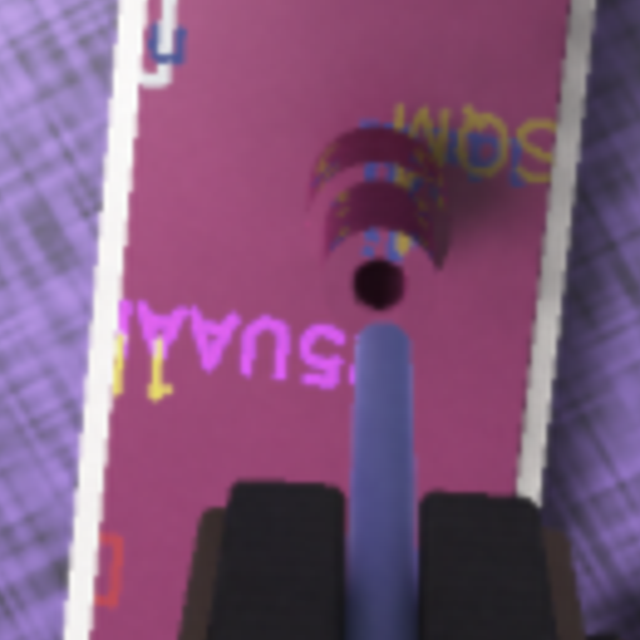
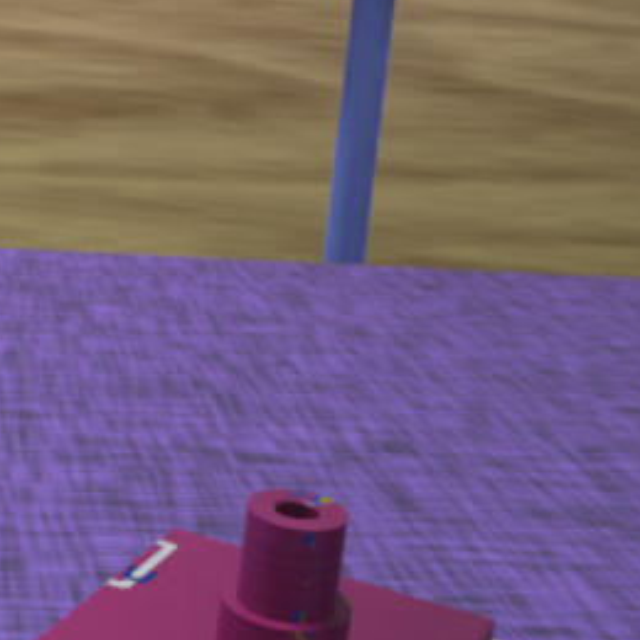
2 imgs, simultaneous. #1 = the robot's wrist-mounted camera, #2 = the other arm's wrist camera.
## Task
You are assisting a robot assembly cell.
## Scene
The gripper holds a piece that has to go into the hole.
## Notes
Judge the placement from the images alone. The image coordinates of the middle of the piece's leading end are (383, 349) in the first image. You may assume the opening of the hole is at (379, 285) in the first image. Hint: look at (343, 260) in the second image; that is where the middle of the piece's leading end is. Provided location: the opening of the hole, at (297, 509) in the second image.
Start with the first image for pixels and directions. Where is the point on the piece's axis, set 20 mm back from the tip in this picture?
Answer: (382, 470)

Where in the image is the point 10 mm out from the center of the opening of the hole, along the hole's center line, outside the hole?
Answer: (381, 332)

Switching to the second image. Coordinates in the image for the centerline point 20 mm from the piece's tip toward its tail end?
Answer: (361, 102)

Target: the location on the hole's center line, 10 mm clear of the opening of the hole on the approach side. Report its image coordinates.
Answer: (307, 434)

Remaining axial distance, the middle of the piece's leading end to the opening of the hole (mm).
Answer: 30 mm

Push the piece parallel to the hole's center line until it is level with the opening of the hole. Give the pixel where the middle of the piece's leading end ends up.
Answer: (314, 484)

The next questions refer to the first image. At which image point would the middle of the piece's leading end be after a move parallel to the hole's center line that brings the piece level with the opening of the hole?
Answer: (378, 202)

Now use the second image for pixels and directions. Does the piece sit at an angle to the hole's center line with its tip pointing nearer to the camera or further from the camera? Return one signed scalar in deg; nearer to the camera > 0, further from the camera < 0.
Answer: 2.0

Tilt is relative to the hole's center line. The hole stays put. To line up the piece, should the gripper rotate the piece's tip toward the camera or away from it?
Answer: Rotate the tip 2.0° away from the camera.

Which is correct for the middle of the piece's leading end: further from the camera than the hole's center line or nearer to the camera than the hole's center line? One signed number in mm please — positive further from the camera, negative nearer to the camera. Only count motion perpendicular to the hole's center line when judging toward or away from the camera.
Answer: 9

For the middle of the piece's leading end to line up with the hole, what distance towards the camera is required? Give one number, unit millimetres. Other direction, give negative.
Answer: 9

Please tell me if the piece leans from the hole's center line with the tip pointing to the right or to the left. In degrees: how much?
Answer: 0.8° right

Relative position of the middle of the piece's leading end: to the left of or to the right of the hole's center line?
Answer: Right

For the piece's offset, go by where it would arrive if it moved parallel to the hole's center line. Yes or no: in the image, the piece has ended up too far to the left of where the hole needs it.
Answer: No
